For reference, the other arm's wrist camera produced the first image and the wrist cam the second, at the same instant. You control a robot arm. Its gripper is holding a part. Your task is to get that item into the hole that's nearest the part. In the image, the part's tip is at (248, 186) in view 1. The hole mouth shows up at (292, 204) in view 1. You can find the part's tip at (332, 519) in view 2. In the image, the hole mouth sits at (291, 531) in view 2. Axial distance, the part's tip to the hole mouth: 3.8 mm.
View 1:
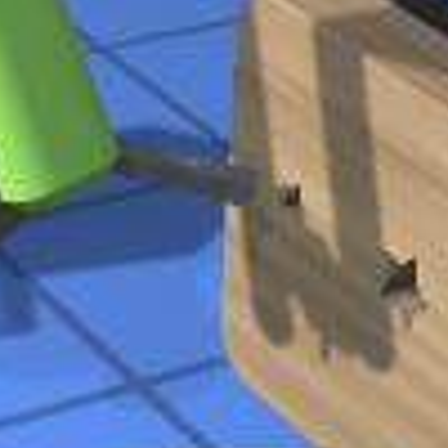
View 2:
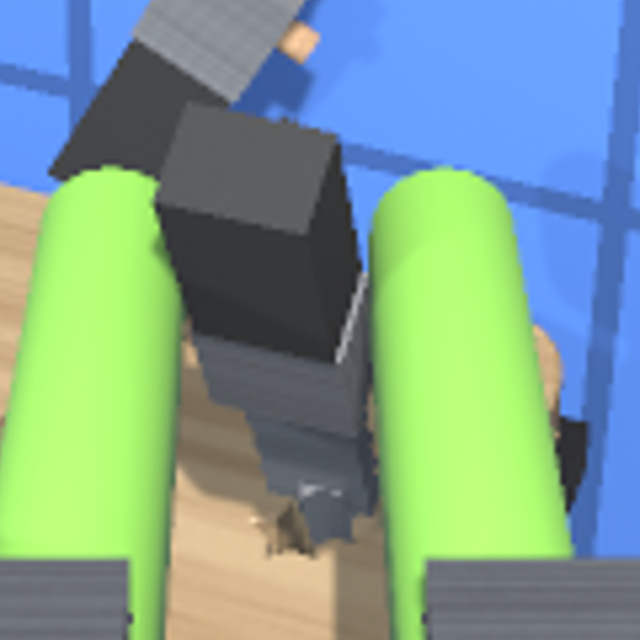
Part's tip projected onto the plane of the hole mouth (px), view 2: (331, 558)
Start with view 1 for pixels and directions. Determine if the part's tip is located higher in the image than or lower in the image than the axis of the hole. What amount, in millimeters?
3.1 mm higher
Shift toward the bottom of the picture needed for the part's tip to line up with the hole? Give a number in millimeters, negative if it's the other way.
3.1
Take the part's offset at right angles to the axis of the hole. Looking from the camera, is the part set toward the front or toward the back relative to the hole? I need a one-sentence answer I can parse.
It is set toward the back.
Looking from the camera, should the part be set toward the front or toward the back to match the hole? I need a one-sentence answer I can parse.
It should be set toward the front.
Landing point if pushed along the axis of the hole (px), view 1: (276, 180)
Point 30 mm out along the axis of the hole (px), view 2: (300, 196)
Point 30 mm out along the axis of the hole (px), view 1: (57, 263)
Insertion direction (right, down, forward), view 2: [-0.02, 0.85, 0.52]
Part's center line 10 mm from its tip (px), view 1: (179, 170)
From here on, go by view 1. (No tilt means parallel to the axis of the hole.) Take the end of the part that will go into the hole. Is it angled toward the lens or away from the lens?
Away from the lens
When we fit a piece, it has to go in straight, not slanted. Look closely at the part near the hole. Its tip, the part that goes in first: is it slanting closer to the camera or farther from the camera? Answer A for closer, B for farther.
B
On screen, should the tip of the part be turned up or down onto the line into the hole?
up
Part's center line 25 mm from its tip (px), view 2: (294, 367)
